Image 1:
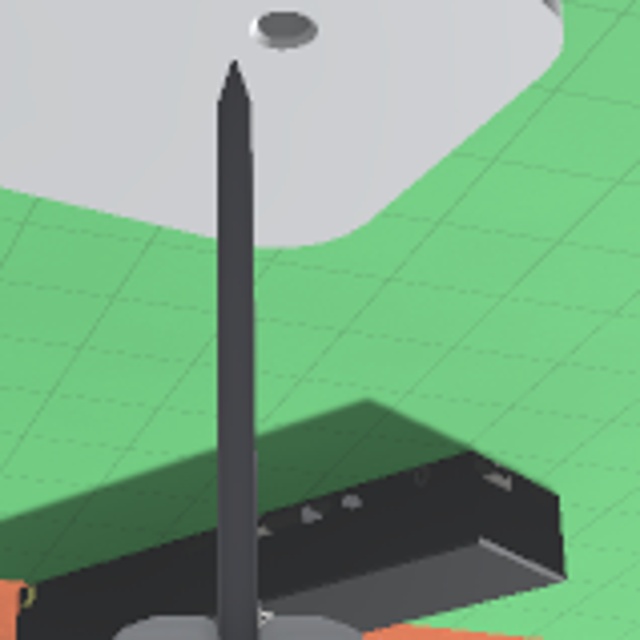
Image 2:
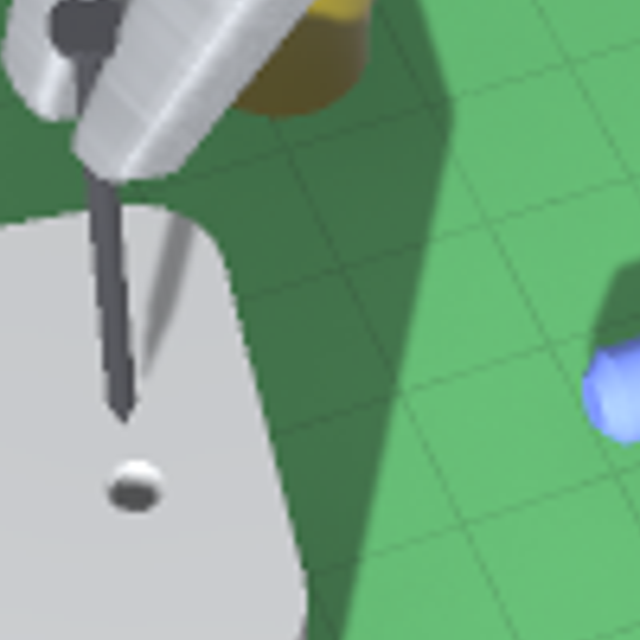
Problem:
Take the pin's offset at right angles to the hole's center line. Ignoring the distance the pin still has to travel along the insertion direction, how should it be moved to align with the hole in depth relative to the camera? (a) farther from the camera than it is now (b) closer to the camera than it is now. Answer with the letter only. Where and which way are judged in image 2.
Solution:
b
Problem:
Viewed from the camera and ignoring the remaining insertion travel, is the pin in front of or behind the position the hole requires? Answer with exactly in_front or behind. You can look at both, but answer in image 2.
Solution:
behind
